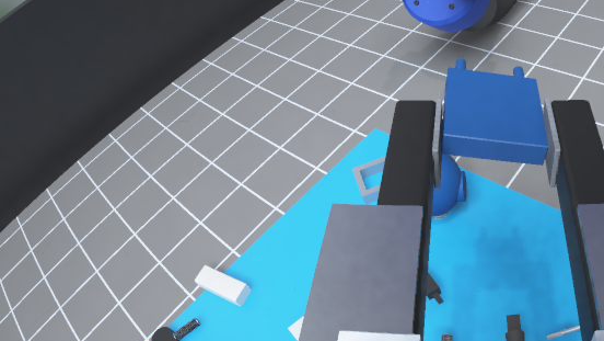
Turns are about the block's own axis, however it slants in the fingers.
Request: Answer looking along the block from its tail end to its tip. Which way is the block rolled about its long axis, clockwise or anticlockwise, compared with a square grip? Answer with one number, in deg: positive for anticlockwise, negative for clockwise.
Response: -9
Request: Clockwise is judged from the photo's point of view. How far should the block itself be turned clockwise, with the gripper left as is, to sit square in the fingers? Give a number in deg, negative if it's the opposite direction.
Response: -9
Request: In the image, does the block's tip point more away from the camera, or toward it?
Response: Away
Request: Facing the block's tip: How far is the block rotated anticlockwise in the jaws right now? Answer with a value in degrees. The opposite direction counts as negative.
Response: 9
